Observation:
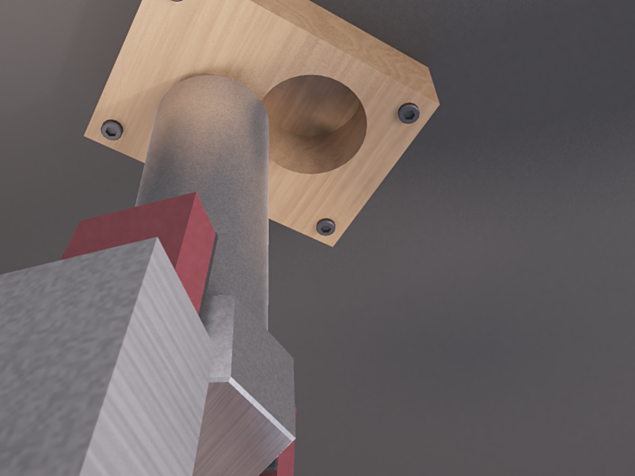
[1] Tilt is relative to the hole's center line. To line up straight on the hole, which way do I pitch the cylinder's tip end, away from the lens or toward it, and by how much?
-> Away from the lens, 3°
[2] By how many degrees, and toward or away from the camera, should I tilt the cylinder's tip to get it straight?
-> 3 degrees, away from the camera.
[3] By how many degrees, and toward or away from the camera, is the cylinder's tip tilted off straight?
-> 3 degrees, toward the camera.
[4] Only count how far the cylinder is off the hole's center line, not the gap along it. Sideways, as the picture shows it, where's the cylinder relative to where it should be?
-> Too far left
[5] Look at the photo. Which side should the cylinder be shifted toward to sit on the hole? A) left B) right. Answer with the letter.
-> B
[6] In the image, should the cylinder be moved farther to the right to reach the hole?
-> Yes
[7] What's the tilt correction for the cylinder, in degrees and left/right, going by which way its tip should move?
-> 3° right
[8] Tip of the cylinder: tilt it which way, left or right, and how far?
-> 3° to the right
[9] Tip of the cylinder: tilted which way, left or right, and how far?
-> 3° to the left
